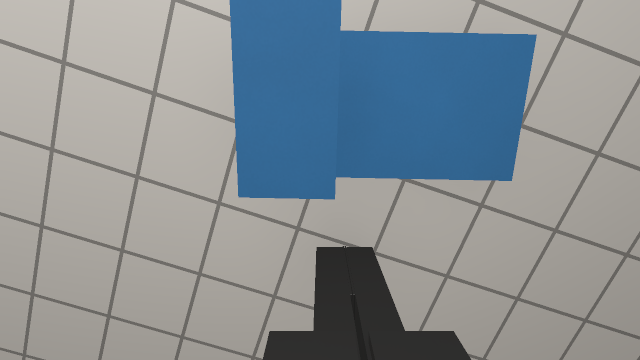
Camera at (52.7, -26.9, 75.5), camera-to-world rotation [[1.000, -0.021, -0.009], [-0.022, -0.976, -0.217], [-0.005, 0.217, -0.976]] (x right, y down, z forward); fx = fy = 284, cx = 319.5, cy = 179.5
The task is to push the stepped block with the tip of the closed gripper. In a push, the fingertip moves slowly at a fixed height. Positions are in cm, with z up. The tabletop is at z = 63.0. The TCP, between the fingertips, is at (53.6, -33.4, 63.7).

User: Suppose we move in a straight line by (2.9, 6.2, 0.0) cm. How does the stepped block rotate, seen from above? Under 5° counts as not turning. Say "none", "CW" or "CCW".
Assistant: CCW

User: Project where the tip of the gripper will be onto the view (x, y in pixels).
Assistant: (413, 123)

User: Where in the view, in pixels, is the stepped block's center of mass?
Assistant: (355, 108)
